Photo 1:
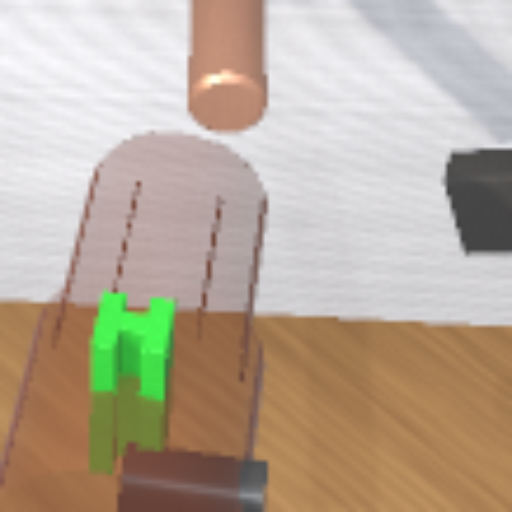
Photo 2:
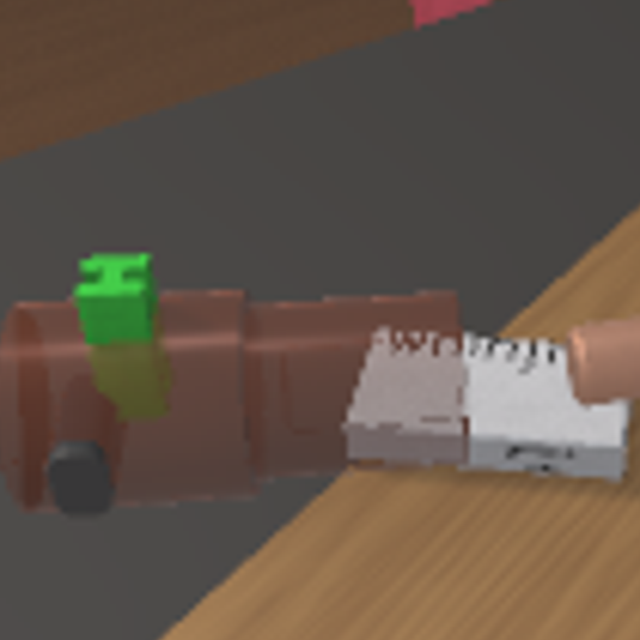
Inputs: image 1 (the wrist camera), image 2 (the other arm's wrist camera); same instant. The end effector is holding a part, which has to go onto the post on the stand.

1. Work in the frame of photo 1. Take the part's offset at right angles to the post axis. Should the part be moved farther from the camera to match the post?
No
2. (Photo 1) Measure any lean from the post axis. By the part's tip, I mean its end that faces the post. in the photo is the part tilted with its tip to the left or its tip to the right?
right
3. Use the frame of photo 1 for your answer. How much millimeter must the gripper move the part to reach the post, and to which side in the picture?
5.1 mm to the right
